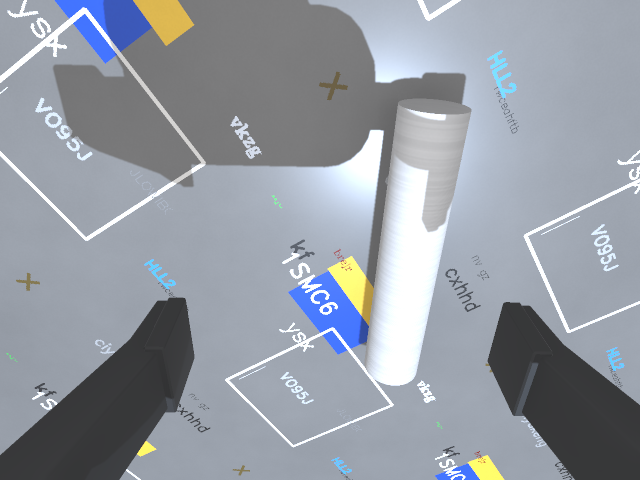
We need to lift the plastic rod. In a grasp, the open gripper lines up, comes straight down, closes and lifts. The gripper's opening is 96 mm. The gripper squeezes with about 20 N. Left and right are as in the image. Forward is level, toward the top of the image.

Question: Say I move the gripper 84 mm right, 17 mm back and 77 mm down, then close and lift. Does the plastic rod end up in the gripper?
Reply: No.
